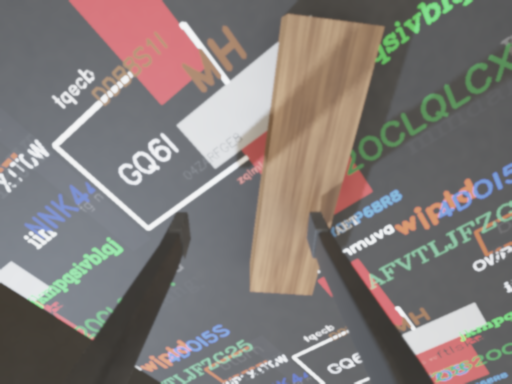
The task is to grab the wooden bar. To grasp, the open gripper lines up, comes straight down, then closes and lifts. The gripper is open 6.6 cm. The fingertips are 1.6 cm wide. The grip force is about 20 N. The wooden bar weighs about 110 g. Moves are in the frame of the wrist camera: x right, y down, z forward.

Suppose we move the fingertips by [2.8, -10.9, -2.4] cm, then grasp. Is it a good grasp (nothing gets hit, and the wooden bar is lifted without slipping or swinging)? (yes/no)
no
